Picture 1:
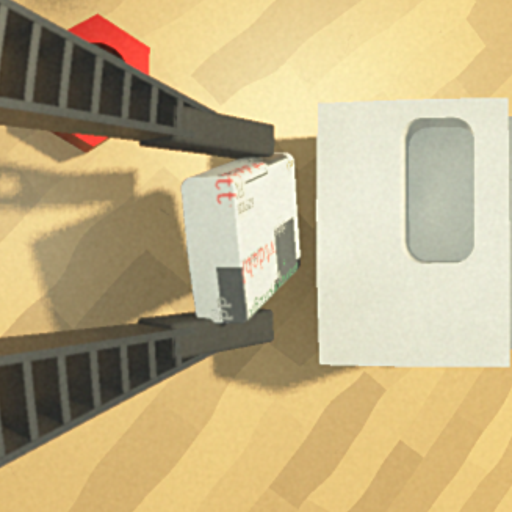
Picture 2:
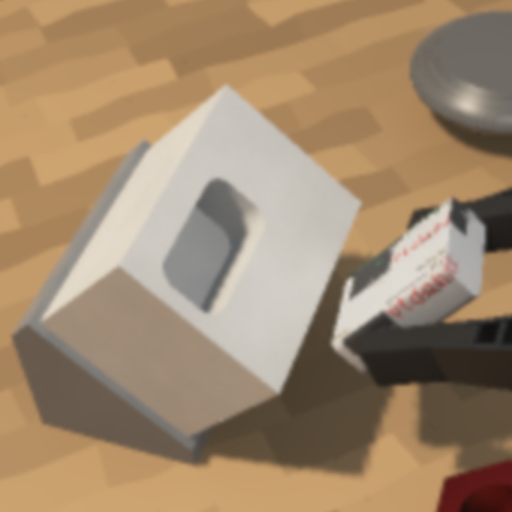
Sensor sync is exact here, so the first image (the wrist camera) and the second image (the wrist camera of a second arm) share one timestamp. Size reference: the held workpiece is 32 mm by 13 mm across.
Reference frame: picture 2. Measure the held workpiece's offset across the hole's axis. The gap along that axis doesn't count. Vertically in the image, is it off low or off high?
Low
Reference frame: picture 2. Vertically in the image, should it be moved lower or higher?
Higher
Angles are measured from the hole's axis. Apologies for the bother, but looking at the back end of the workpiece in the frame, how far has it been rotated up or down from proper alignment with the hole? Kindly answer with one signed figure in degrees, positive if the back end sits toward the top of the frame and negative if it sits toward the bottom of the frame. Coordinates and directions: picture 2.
+6°
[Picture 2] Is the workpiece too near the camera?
No
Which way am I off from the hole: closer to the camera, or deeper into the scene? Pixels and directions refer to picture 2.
Deeper into the scene.
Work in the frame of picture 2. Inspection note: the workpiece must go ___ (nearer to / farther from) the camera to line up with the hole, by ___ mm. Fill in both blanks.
Nearer to, 24 mm
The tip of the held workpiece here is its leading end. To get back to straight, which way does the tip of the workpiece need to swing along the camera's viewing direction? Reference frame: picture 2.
Away from the camera
